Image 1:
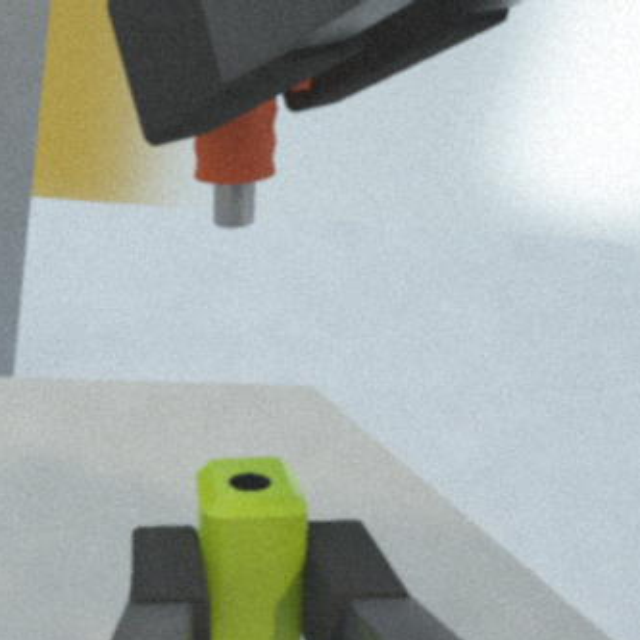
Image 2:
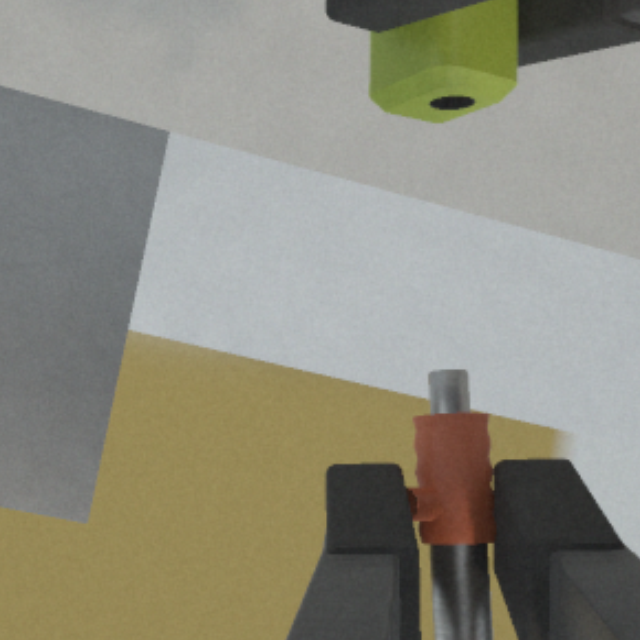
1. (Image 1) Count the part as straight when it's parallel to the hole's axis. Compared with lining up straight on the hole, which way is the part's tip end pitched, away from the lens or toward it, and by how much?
Away from the lens, 5°
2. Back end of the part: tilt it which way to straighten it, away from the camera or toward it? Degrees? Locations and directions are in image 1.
Away from the camera, 5°
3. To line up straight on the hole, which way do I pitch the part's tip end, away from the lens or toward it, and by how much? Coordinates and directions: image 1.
Toward the lens, 5°
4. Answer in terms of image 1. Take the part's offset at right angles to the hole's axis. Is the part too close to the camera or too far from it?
Too far
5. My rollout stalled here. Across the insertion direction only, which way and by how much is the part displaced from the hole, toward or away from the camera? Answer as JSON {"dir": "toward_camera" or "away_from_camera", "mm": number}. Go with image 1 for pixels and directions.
{"dir": "away_from_camera", "mm": 3}
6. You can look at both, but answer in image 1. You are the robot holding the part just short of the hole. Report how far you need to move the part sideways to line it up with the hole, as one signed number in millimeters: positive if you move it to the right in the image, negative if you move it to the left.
+3 mm
